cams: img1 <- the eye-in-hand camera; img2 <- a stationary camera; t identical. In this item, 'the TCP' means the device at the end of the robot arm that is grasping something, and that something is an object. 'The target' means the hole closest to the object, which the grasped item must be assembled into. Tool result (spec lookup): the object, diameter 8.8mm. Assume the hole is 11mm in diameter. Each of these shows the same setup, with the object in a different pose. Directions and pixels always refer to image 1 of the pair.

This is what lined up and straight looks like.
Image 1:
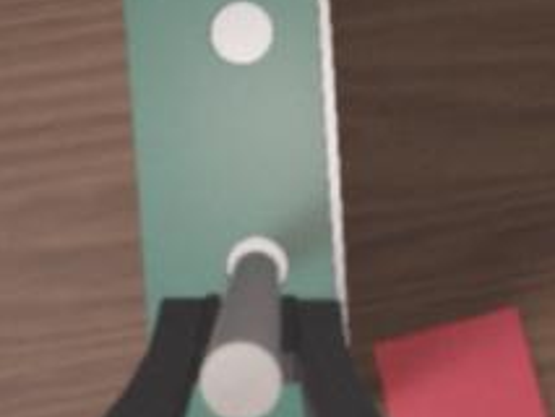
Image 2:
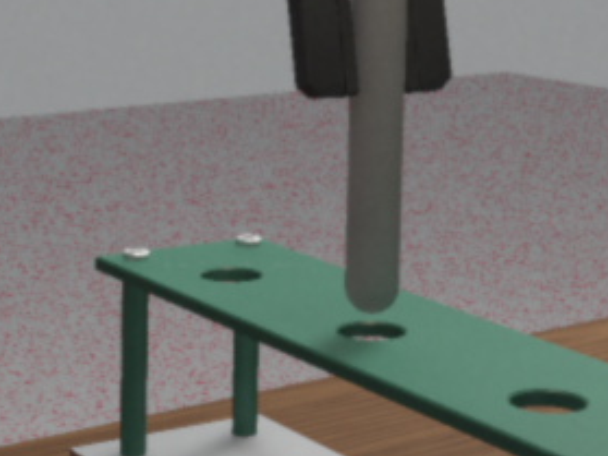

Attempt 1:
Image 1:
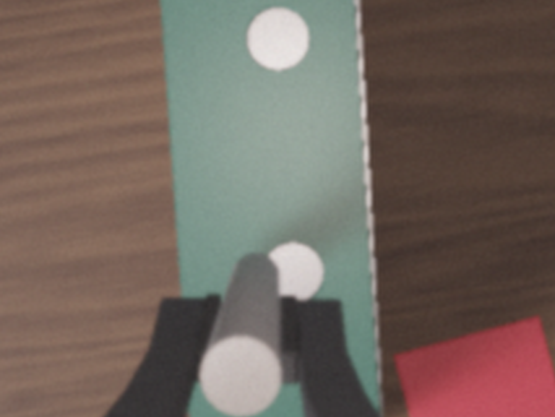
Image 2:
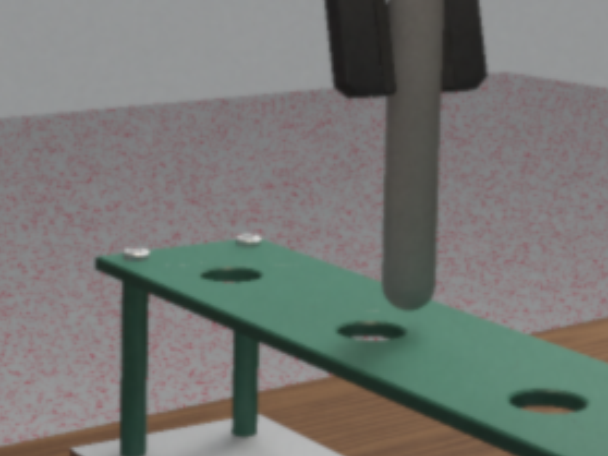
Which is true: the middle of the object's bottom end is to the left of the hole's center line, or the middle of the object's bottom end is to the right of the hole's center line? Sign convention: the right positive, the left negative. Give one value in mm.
-7

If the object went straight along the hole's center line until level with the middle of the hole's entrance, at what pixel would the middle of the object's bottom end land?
[256, 271]
